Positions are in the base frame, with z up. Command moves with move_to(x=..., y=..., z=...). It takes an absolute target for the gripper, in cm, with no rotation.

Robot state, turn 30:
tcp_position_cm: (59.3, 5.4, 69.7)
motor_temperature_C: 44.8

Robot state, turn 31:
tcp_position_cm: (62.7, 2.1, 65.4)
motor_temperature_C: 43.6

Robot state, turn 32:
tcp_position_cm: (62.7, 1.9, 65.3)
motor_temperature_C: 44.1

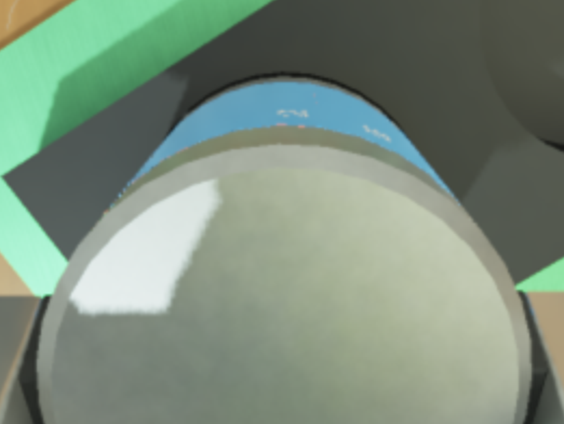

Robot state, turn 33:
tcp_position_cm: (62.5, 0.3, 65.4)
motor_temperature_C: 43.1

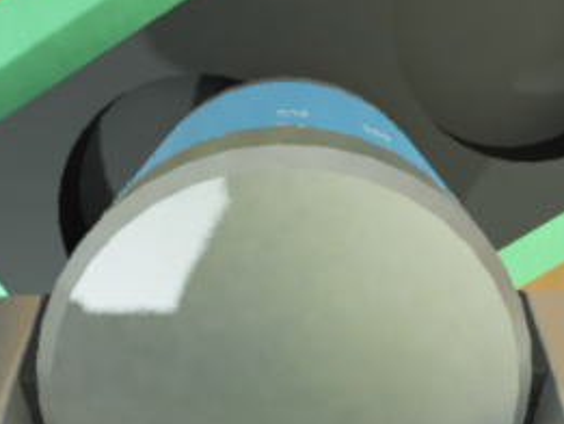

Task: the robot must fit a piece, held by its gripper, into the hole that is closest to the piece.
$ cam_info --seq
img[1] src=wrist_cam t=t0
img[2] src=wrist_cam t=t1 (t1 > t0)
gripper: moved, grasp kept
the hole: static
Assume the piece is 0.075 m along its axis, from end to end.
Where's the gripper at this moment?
(62.5, 0.3, 65.4)
